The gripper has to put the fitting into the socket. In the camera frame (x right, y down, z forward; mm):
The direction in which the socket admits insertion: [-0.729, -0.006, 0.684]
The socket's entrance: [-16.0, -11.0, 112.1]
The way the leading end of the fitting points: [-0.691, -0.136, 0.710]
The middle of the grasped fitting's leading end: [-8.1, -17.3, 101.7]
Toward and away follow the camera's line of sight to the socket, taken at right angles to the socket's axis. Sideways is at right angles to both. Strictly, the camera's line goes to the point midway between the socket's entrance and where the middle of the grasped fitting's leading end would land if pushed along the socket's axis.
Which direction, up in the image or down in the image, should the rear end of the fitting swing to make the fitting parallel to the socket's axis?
Up
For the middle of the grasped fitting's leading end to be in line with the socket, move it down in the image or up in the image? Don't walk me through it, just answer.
Down
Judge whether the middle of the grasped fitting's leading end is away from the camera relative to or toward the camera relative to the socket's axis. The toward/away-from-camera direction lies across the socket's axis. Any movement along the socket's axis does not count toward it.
Toward
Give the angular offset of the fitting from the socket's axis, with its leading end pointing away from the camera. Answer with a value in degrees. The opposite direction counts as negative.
+4
